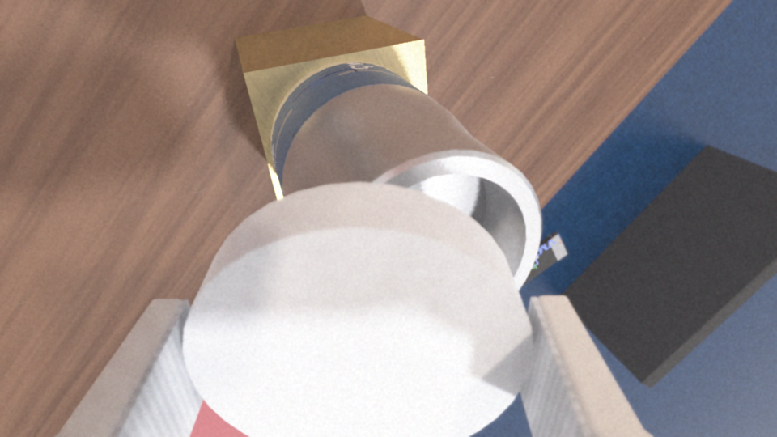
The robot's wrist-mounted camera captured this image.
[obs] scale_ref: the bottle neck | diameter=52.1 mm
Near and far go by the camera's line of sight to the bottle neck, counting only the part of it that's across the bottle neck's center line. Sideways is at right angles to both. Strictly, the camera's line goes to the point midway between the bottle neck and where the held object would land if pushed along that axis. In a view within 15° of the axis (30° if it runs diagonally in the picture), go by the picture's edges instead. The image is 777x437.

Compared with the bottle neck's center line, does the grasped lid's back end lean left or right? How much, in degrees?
left, 17°
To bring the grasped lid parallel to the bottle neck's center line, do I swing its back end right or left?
right
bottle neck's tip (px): (439, 264)
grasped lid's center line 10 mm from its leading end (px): (361, 355)
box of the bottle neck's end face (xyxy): [326, 157, 540, 351]
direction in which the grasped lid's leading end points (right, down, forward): [-0.02, -0.55, 0.83]
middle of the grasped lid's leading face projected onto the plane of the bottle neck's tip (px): (351, 286)
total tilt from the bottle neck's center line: 17°
